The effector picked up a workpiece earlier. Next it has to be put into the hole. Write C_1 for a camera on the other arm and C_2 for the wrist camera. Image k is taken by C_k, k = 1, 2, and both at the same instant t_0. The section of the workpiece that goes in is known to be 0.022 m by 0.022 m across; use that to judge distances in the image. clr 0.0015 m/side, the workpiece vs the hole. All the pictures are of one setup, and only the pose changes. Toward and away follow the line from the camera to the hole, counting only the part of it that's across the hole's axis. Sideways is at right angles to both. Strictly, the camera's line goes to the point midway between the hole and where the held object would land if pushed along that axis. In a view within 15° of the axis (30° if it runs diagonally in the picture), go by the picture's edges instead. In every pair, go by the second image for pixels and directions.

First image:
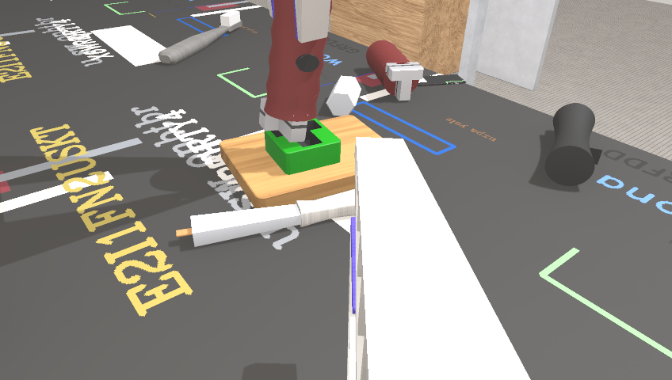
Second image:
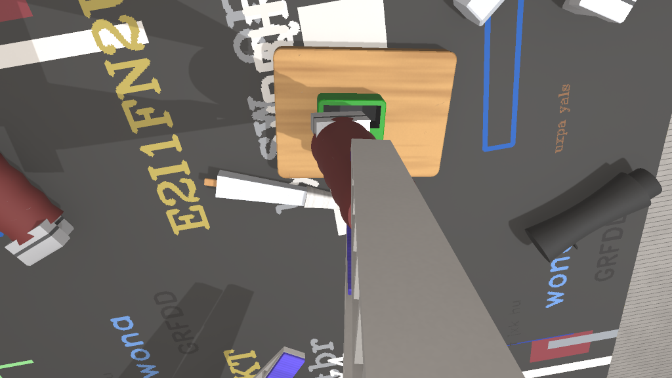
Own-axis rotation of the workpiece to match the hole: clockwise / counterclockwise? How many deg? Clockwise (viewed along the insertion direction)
0°
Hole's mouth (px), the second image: (351, 133)

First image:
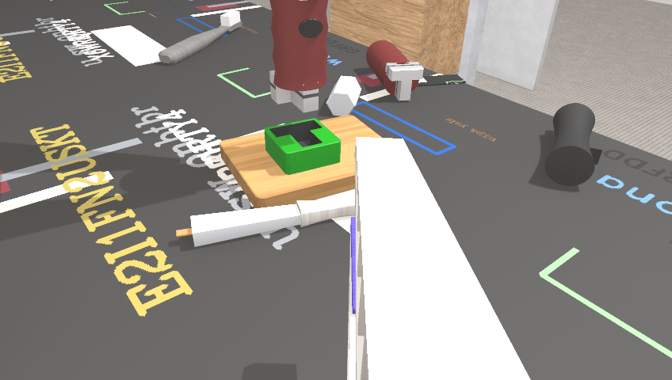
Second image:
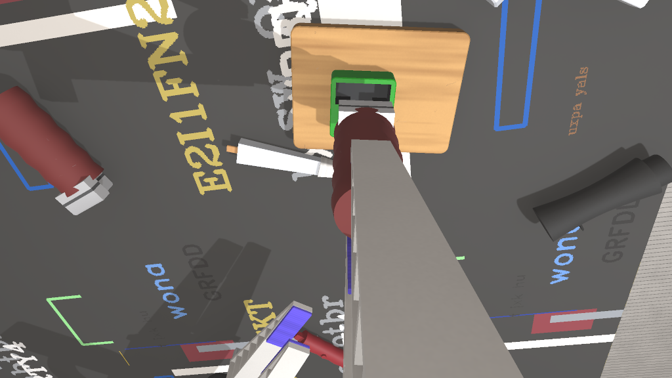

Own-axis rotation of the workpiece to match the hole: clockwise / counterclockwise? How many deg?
0°

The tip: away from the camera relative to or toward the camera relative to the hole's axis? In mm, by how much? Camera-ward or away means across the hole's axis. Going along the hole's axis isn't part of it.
0.0 mm
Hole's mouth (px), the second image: (361, 109)

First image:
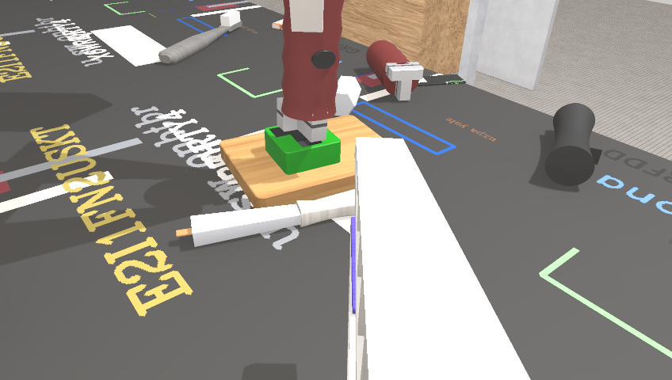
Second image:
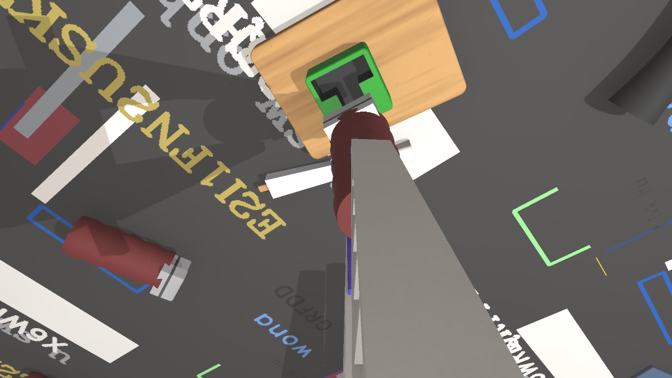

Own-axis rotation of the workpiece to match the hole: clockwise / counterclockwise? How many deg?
Clockwise, 1°

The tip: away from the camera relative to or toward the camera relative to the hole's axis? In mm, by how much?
Away, 11.7 mm
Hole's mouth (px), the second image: (349, 93)

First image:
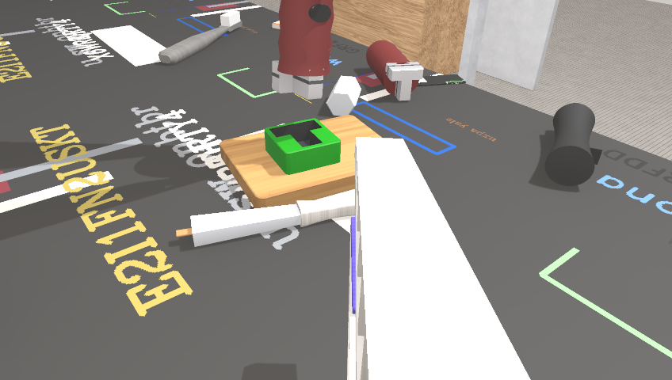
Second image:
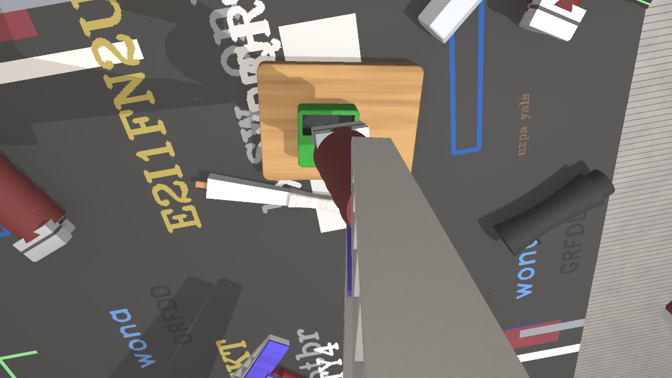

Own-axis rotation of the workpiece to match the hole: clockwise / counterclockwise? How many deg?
Clockwise, 6°

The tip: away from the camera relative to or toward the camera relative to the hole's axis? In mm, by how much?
Toward, 2.8 mm
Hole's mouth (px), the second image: (328, 139)

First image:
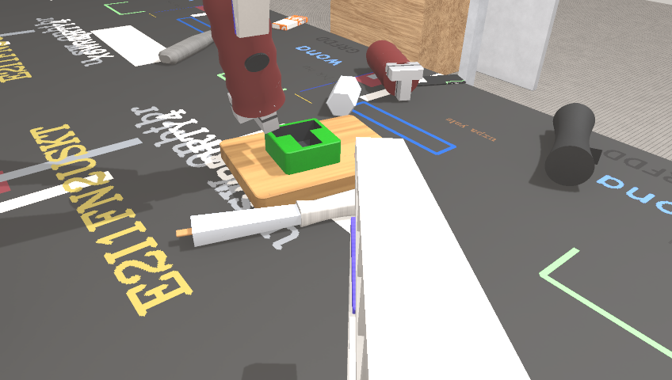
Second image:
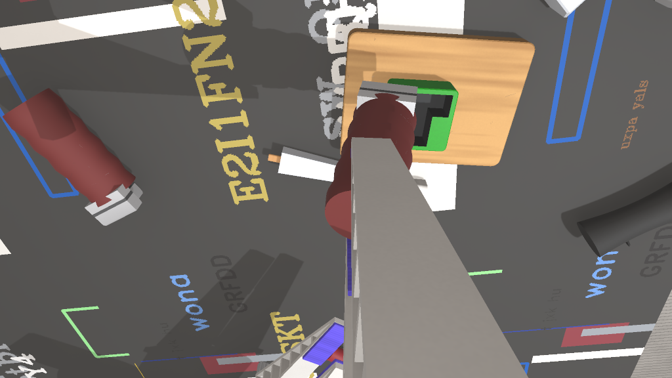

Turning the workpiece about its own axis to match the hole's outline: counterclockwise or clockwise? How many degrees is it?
Clockwise, 1°

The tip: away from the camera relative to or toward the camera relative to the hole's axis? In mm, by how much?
Toward, 15.3 mm
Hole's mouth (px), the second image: (419, 120)

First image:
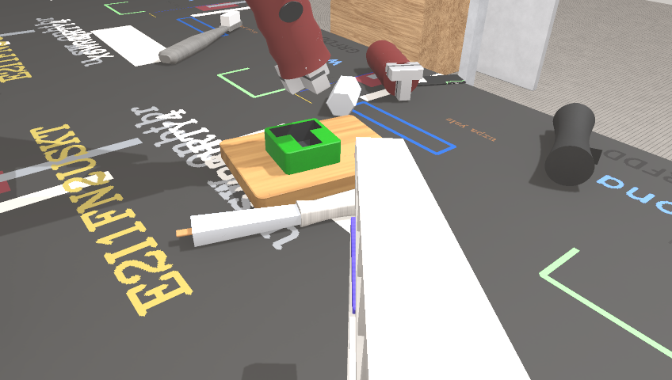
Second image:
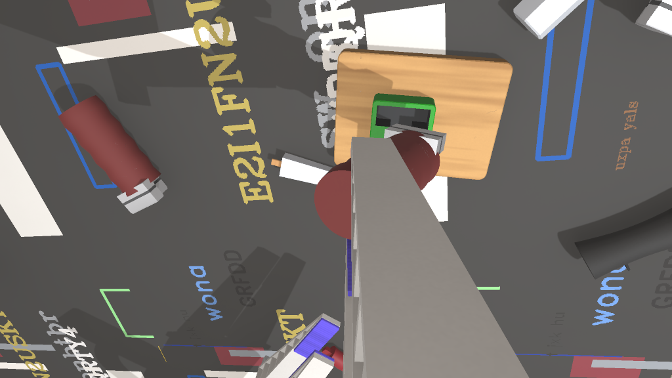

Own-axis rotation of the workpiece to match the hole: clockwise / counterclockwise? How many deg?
0°
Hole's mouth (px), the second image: (400, 132)
